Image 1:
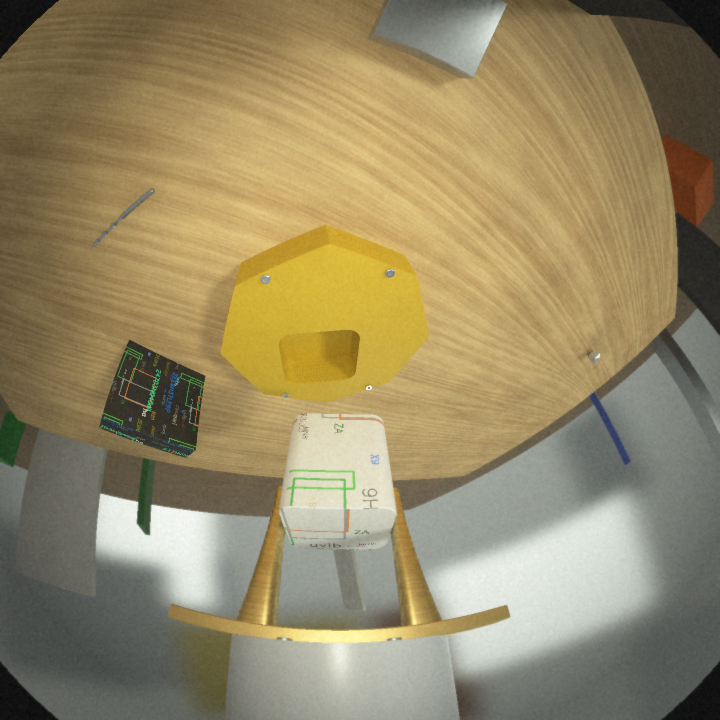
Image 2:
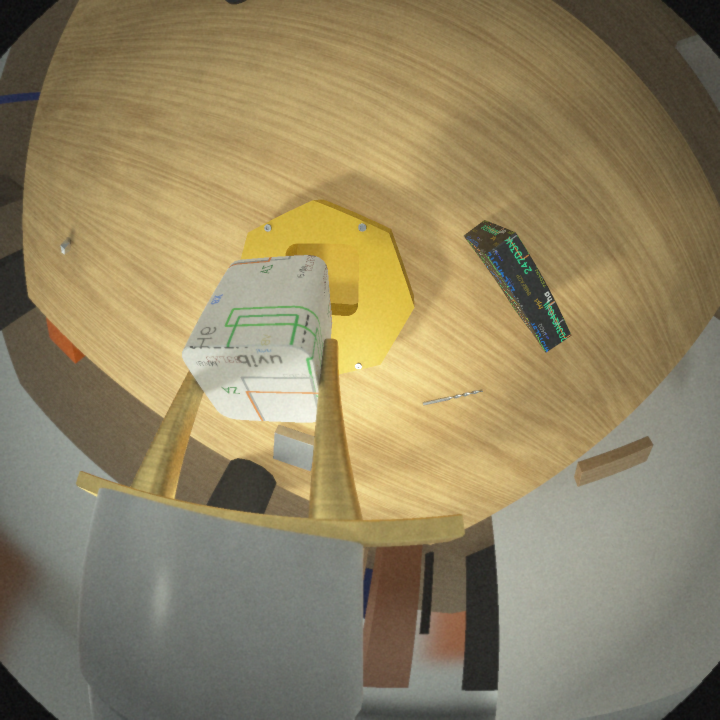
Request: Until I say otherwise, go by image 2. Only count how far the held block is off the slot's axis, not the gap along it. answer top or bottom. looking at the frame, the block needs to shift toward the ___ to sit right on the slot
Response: bottom
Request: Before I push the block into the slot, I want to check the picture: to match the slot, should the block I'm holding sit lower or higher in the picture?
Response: lower
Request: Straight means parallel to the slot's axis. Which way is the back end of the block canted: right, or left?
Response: It's canted right.
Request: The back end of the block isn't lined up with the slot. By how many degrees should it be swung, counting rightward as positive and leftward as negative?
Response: -8.8°
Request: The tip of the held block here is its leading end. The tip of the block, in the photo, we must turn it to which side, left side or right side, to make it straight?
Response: right
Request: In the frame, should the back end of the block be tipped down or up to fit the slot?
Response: up
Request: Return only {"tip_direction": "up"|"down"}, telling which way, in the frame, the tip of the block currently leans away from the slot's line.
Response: {"tip_direction": "up"}
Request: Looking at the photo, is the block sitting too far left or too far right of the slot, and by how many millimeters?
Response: Too far left, 3.5 mm
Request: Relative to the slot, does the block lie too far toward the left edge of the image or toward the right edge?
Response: It lies too far toward the left edge.
